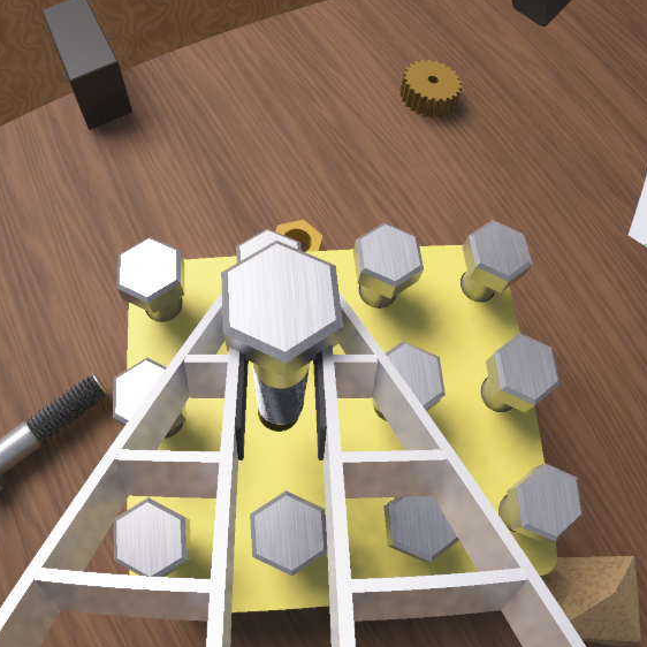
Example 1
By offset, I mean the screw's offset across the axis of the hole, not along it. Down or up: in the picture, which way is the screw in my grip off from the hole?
down
